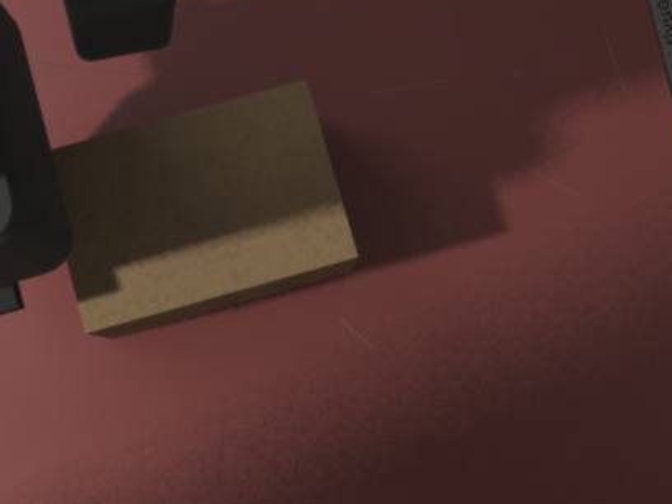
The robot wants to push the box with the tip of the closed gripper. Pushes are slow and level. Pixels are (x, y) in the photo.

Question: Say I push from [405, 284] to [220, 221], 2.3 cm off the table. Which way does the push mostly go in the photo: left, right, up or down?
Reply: left

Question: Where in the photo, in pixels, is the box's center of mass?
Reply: [203, 215]

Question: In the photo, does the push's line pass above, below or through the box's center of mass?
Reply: Through it

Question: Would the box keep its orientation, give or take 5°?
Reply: Yes.
